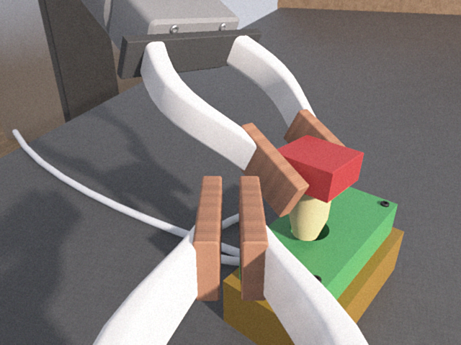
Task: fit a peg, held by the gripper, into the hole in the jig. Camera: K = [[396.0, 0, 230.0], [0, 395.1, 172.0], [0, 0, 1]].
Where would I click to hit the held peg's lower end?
(304, 233)
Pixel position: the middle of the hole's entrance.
(309, 228)
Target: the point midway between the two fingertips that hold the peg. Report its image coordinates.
(322, 188)
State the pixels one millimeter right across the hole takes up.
1.9
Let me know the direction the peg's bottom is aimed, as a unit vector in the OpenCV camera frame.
[-0.05, 0.89, 0.45]
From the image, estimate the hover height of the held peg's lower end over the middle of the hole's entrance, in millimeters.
3 mm
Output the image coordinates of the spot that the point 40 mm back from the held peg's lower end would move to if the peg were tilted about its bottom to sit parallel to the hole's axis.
(312, 164)
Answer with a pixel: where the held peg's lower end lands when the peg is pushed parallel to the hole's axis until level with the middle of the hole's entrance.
(304, 238)
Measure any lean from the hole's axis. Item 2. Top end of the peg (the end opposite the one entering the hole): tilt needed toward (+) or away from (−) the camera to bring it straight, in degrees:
4°
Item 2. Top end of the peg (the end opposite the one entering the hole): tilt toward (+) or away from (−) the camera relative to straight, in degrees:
-4°
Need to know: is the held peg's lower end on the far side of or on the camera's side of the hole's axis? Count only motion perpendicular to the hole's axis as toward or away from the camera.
Camera's side
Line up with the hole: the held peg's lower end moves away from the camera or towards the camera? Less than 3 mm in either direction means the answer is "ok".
Away
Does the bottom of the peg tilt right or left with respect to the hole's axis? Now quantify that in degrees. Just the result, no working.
Left, 2°
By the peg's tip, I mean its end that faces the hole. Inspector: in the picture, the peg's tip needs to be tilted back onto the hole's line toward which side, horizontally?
Right
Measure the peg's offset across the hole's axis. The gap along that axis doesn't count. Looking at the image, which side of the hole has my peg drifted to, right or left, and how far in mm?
Left, 2 mm
